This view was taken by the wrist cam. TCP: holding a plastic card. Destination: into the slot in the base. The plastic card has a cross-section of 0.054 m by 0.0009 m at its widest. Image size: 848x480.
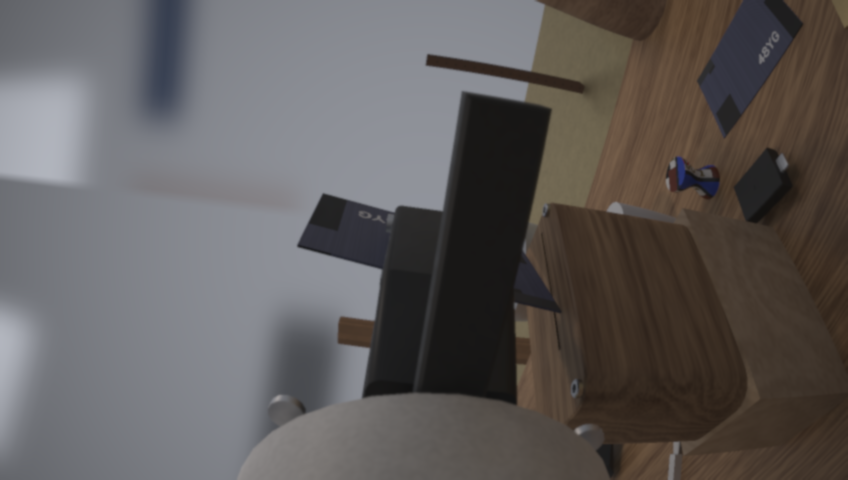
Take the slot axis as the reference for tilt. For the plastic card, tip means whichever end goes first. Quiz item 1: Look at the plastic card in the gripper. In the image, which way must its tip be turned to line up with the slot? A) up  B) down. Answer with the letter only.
A
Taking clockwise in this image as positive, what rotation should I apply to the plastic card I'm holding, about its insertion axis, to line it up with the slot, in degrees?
+23.7°
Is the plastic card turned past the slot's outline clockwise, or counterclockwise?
counterclockwise
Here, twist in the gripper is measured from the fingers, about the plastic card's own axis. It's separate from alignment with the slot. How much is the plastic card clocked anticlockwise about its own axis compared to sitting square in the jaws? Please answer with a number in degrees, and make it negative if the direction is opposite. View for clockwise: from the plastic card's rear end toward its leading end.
-0.3
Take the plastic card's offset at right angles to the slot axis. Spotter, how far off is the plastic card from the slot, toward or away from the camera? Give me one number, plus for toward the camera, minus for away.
-7.9 mm
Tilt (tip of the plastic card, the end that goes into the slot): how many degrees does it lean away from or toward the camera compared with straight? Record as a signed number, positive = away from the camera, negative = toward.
7.2°
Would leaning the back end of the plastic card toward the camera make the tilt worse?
Yes
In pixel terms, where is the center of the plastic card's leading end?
[539, 276]
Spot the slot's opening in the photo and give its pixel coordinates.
[550, 285]
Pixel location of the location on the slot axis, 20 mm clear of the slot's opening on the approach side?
[497, 279]
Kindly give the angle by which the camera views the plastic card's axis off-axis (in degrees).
65.7
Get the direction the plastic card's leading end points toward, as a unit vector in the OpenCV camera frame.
[0.95, 0.26, 0.17]
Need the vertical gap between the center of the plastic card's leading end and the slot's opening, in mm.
2.2
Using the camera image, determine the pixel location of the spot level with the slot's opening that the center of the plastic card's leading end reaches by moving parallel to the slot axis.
[544, 277]
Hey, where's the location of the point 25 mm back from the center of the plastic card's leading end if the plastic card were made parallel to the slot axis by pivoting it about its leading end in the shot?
[474, 268]
